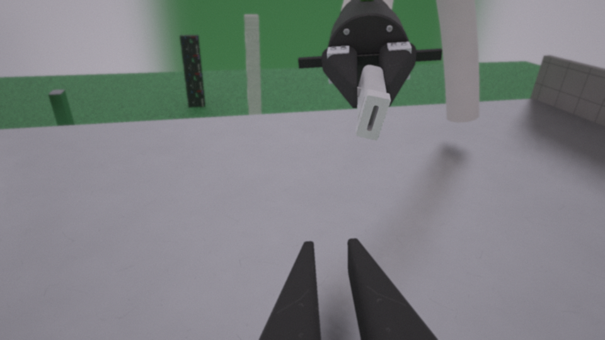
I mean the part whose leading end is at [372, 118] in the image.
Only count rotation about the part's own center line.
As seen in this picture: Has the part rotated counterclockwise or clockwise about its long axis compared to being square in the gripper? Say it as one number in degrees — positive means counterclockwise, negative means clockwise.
-16
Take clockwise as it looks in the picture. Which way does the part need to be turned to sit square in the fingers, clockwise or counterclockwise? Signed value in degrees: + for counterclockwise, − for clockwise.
16
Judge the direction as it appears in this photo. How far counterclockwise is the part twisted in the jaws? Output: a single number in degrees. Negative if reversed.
-16
